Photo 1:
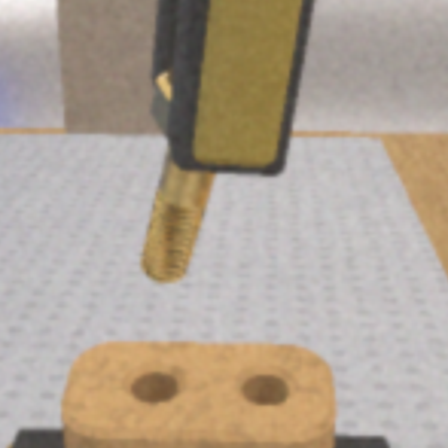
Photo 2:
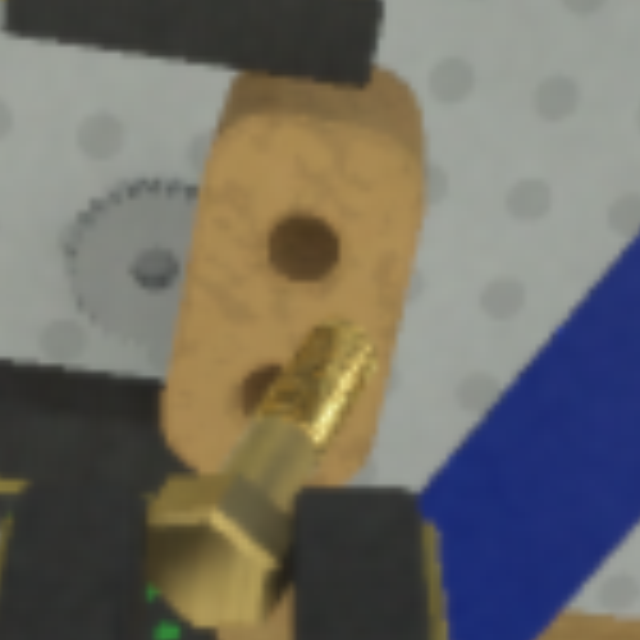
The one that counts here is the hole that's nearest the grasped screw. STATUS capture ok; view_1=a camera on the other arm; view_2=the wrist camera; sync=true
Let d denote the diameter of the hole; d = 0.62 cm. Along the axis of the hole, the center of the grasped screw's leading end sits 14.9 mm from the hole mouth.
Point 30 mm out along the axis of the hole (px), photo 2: (281, 409)
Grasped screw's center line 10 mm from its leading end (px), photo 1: (178, 209)
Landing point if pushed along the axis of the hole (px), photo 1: (167, 361)
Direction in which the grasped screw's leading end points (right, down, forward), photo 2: [0.37, -0.47, 0.80]
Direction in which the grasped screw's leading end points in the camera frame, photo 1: [-0.22, 0.61, 0.77]
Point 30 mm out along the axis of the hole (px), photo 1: (143, 169)
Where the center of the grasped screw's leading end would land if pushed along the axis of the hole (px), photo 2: (348, 276)
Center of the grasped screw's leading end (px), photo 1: (163, 266)
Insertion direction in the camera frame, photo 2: [0.07, -0.33, 0.94]

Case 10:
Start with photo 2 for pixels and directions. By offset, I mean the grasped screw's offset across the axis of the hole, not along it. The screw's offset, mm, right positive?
4.0 mm

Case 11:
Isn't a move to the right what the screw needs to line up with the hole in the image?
No
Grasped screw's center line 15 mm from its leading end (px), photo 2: (272, 462)

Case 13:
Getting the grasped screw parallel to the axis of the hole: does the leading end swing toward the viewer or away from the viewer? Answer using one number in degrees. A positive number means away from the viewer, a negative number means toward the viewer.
12.1

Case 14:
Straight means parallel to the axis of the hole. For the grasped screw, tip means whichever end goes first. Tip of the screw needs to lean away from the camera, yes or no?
Yes
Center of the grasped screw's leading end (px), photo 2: (343, 348)
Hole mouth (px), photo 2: (303, 253)

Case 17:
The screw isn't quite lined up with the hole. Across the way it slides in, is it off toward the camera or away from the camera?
away

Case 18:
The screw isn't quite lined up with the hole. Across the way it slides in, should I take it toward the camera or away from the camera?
toward
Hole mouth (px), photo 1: (154, 381)

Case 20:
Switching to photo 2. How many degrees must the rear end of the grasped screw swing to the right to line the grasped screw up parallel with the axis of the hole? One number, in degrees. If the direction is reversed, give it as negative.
16.6

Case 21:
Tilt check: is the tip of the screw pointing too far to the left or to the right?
right

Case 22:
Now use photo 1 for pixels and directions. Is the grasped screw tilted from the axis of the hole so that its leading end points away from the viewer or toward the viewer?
Away

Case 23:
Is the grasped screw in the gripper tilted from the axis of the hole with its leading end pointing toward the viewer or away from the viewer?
Away
